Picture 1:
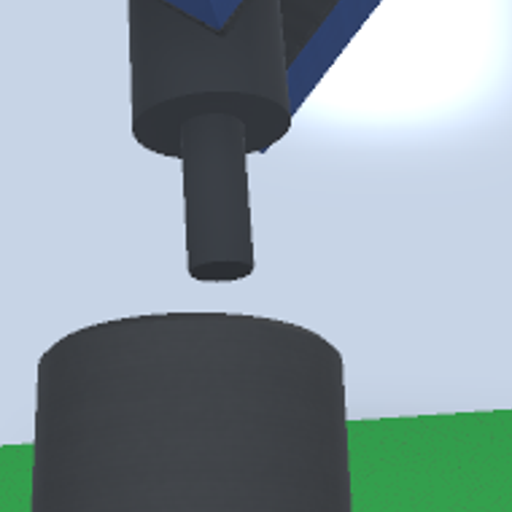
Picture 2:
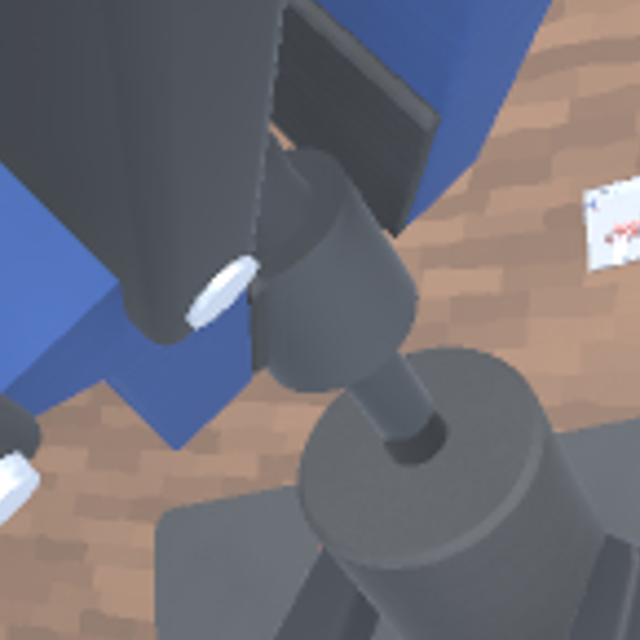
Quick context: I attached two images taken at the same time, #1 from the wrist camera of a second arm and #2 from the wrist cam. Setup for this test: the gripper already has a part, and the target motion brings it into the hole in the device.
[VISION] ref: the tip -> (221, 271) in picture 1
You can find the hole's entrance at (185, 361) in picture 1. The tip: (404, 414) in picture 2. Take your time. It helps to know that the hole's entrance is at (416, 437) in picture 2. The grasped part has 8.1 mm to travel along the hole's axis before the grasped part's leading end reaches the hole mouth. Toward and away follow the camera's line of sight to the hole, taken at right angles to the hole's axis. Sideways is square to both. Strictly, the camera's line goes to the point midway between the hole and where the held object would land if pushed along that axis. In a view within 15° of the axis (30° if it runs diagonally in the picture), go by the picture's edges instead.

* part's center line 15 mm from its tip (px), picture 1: (211, 127)
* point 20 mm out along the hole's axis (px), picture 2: (341, 322)
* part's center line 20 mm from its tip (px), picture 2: (314, 289)
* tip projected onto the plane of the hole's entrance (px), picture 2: (433, 458)
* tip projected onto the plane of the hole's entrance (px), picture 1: (222, 356)
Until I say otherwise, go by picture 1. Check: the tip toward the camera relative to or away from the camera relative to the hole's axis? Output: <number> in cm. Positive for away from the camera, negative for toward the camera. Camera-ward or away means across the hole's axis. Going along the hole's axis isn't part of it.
-0.14
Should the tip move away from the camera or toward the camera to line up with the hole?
away
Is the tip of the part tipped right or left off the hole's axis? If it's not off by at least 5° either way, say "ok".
ok
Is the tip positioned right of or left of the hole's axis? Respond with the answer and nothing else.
right
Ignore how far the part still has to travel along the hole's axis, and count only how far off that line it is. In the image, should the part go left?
Yes
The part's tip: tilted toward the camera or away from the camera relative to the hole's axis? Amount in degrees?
0.8° away
